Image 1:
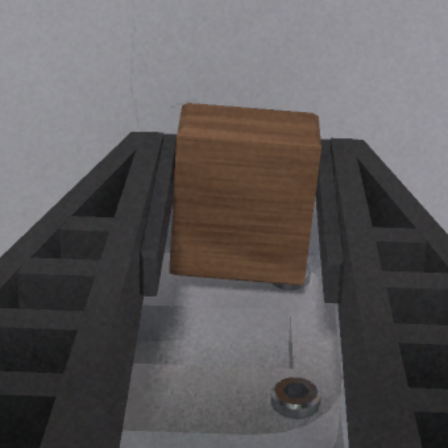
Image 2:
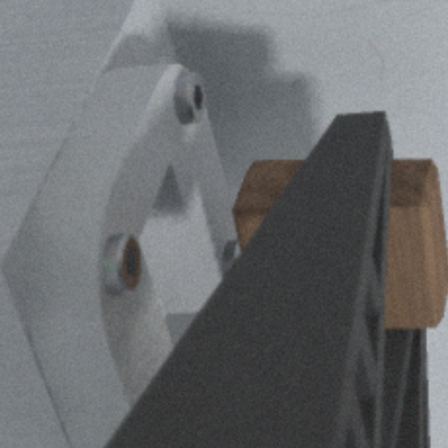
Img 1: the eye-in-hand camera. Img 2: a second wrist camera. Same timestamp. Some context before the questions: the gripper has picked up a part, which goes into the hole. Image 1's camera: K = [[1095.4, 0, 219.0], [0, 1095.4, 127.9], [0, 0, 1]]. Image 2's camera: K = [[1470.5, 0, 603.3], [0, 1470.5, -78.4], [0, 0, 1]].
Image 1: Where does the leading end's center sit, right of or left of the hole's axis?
right

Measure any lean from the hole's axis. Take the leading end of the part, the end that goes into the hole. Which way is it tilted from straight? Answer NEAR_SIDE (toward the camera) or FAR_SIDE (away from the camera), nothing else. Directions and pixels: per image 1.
FAR_SIDE

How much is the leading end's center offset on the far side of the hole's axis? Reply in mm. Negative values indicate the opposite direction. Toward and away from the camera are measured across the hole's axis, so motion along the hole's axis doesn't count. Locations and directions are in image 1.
8.1

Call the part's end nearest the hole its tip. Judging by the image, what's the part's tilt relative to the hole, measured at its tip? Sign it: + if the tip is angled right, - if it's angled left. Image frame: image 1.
-3°
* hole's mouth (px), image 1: (206, 335)
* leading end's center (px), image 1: (237, 265)
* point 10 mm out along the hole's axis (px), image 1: (207, 264)
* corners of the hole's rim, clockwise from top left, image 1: (127, 304), (290, 309), (293, 368), (116, 362)
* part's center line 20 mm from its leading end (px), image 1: (249, 123)
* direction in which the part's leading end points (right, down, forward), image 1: [-0.07, 0.89, 0.45]
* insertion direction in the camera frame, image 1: [-0.02, 0.91, 0.42]
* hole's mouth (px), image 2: (179, 277)
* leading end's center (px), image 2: (250, 245)
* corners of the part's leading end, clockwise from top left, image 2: (246, 170), (267, 277), (253, 318), (231, 209)
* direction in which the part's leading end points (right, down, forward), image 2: [-1.00, 0.02, 0.05]
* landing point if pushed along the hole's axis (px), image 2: (205, 248)
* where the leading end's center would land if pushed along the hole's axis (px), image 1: (236, 298)
